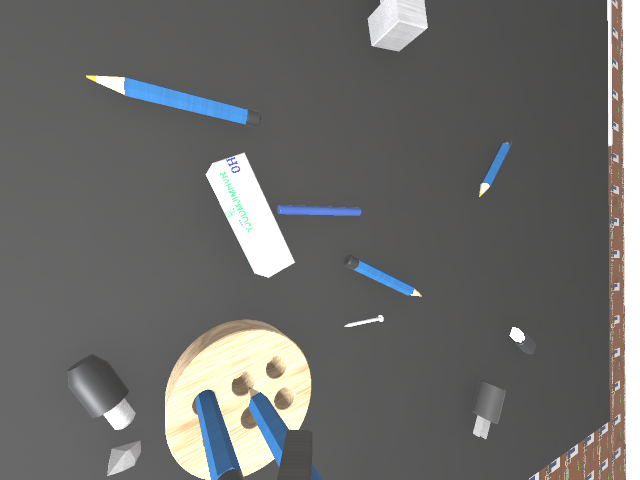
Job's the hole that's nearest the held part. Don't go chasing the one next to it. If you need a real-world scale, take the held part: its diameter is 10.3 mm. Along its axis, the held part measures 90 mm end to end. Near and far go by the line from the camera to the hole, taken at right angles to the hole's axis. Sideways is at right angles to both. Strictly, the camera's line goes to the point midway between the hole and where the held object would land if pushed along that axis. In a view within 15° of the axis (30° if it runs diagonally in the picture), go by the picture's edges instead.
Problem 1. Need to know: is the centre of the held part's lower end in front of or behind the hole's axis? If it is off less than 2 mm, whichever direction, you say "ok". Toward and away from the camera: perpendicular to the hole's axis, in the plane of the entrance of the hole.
Behind
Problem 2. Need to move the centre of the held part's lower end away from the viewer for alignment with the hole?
No
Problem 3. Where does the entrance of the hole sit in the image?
[243, 383]
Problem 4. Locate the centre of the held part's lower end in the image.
[249, 388]
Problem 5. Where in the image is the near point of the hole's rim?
[238, 374]
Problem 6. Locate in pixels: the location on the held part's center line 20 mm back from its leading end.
[260, 405]
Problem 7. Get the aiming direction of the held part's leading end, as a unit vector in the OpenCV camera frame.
[-0.49, 0.01, 0.87]
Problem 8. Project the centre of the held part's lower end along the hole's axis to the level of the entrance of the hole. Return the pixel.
[248, 386]
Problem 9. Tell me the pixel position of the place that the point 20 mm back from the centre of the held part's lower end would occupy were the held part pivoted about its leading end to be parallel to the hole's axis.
[259, 405]
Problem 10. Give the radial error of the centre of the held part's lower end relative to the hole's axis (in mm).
3
